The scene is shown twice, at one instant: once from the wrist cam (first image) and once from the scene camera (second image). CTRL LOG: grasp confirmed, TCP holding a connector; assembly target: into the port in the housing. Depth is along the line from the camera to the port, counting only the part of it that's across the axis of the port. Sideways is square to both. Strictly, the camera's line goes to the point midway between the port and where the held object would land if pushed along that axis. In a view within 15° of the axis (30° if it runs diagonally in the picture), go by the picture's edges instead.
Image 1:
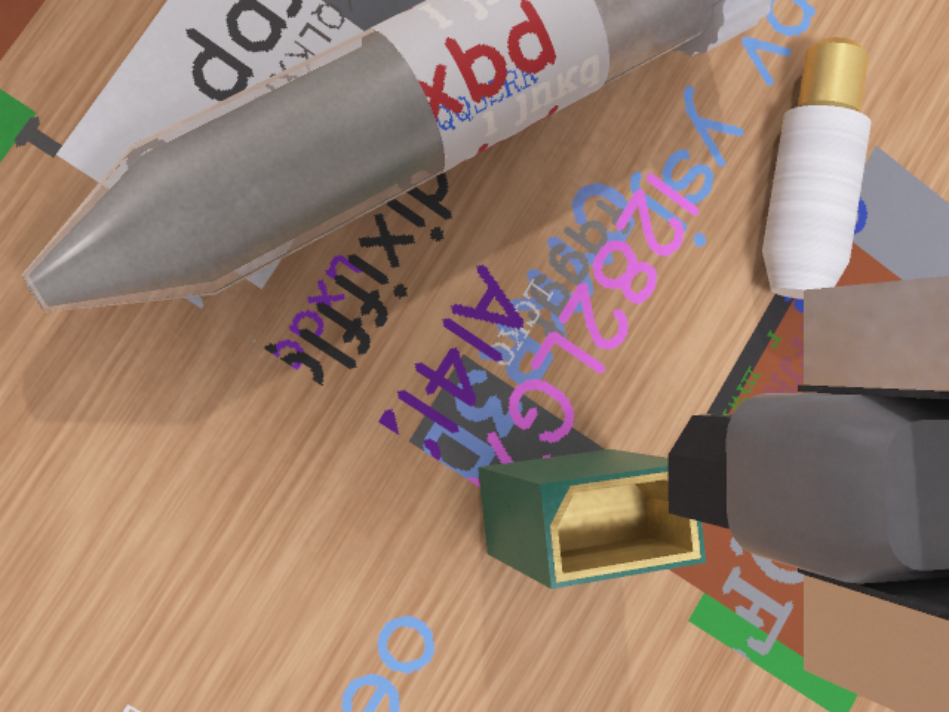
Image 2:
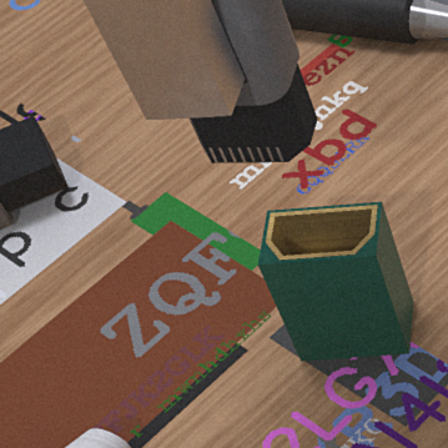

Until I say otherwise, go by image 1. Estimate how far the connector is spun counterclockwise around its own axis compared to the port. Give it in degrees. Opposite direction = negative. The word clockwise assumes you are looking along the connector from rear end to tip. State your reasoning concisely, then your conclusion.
Across its tip, its midline runs from (748, 414) to (749, 509)
Matched to the port, that would run from (743, 414) to (753, 509)
So it's rolled about 6° clockwise
=> -6
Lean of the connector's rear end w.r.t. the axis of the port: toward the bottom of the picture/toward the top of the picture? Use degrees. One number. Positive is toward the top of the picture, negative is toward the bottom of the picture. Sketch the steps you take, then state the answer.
Tip at (748, 461)
30 mm back along its center line: (924, 485)
If it were straight, that would be at (922, 485)
The difference has a component of 0.7 px toward the top of the picture
At about 11.46 px/mm, that's 0.7 / 11.46 = 0.1 mm
Its rear end leans asin(0.1 / 30) = 0° that way
=> 0
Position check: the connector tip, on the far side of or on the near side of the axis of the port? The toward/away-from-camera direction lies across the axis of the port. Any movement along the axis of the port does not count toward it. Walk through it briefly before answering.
Image 1: tip at (748, 461), port at (624, 524)
Image 2: tip at (257, 142), port at (320, 232)
Let g be the gap along the axis, d the offset away from image 1's camera, and s the offset downward in image 1
s ≈ -11.2 mm
In image 1 it looks 11.3 mm out along the axis: 0.41 g + 0.91 d + 0.08 s = 11.3
In image 2 it looks 18.8 mm out along the axis: 0.71 g + 0.46 d + 0.54 s = 18.8
Solving: g = 37.2 mm, d = -3.3 mm
=> Near side
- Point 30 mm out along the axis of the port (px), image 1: (724, 555)
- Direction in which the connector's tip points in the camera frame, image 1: [-0.27, 0.02, 0.96]
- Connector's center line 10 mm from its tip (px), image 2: (240, 100)
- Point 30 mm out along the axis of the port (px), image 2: (279, 125)
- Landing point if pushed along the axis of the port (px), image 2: (311, 276)
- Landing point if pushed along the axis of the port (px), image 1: (620, 444)
